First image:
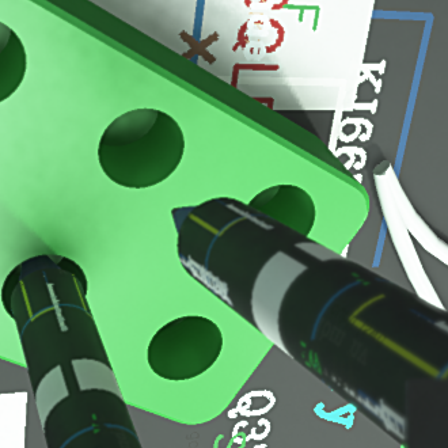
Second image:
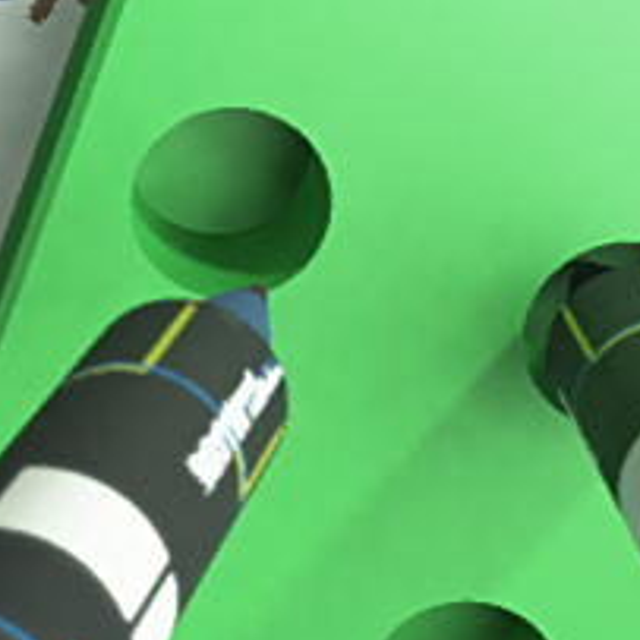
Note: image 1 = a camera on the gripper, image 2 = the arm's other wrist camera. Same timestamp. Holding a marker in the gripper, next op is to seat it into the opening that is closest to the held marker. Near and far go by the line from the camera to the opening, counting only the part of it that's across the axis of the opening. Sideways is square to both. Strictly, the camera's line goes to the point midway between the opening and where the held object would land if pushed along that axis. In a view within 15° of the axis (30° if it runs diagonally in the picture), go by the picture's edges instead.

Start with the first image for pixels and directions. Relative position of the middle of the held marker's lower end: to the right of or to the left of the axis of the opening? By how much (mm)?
0.4 mm left
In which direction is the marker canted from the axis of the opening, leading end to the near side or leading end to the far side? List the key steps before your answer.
Leading end at [174, 211]
50 mm back along its center line: [277, 279]
If it were straight, that would be at [260, 362]
The difference has a component of 55.0 px to the near side
At about 5.04 px/mm, that's 55.0 / 5.04 = 10.9 mm
Its back end leans asin(10.9 / 50) = 13° that way, so its leading end points to the far side
So: Far side
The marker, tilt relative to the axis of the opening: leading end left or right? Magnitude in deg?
10 degrees left
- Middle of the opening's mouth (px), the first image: [141, 149]
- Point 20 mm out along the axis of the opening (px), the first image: [166, 191]
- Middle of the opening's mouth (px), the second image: [230, 204]
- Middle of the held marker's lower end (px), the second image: [257, 292]
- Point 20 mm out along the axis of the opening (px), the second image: [243, 268]
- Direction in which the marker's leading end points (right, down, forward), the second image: [0.38, -0.31, 0.87]
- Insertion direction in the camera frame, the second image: [0.11, -0.31, 0.94]
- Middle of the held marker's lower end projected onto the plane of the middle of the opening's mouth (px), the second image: [238, 203]
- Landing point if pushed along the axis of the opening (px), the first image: [141, 152]
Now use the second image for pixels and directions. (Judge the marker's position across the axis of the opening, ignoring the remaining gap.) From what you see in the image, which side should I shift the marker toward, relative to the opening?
The left
